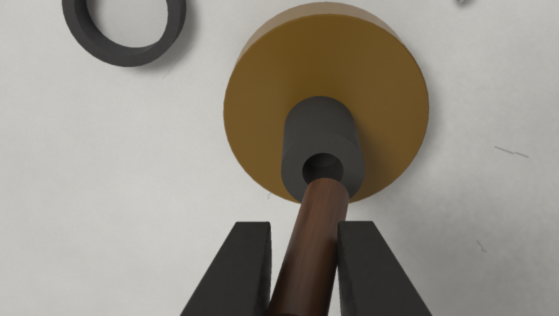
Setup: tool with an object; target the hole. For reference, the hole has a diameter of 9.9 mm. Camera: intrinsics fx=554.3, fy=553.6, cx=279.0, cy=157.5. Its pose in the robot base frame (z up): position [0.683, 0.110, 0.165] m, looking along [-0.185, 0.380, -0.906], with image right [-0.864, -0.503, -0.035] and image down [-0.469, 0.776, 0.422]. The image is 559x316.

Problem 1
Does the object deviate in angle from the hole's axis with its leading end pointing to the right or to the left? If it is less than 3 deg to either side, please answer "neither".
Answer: right
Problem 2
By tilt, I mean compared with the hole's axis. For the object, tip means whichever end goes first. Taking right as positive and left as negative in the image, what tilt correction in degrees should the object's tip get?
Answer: -10°
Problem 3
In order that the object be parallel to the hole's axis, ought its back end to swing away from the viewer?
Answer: no
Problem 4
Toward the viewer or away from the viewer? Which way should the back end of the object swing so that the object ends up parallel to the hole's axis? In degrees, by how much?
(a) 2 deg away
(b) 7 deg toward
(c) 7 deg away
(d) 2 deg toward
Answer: d
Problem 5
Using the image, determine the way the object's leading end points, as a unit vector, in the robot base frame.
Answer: [-0.12, -0.14, -0.98]
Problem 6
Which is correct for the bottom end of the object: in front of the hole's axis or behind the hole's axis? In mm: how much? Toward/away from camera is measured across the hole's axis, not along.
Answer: 0 mm
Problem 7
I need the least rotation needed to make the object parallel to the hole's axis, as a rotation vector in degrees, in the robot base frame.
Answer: [8, -7, 0]
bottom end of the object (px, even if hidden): (327, 195)
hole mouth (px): (322, 171)
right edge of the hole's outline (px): (343, 169)
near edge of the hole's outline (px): (321, 152)
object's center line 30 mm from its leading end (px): (304, 286)
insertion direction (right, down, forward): [0.03, -0.42, 0.91]
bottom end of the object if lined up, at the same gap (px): (324, 196)
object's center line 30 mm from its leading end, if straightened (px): (335, 280)
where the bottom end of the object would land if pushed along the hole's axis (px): (325, 170)
